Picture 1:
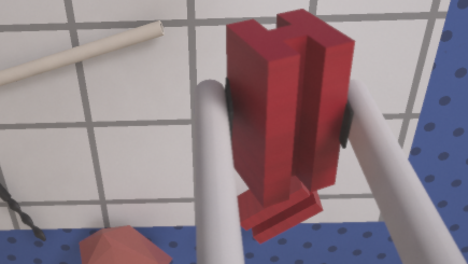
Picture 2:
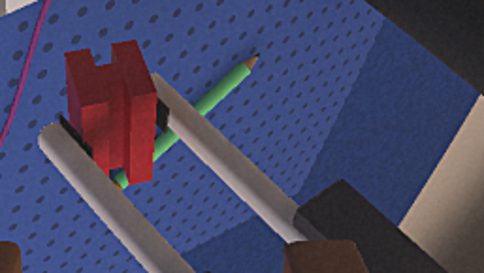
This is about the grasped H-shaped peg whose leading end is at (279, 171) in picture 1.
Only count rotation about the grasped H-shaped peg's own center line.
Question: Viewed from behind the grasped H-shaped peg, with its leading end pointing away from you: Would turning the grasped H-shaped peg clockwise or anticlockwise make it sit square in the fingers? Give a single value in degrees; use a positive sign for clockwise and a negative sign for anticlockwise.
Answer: 21
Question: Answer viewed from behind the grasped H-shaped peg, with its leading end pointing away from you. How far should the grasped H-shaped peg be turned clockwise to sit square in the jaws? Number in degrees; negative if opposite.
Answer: 21
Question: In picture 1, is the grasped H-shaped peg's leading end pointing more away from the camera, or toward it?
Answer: Away
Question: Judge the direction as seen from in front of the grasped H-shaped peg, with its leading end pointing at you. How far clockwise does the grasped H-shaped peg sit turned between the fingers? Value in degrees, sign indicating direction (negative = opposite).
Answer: 21
